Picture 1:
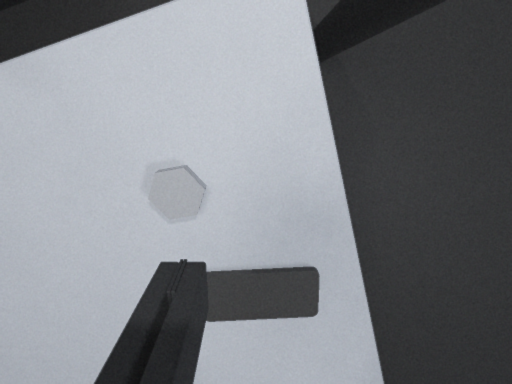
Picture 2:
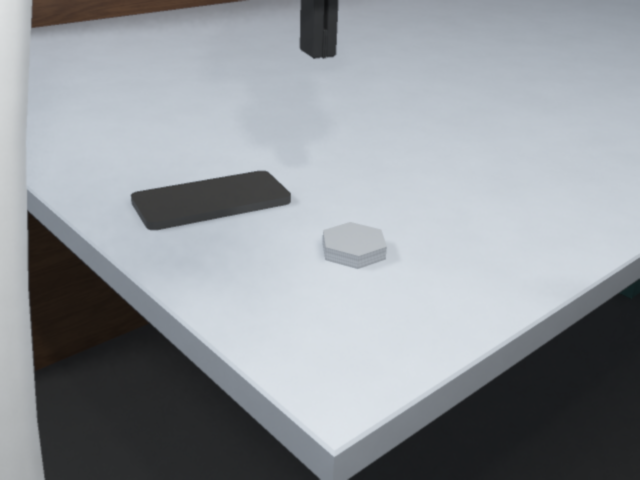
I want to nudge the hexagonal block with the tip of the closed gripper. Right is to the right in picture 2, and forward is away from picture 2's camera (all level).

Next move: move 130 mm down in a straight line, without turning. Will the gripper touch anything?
No
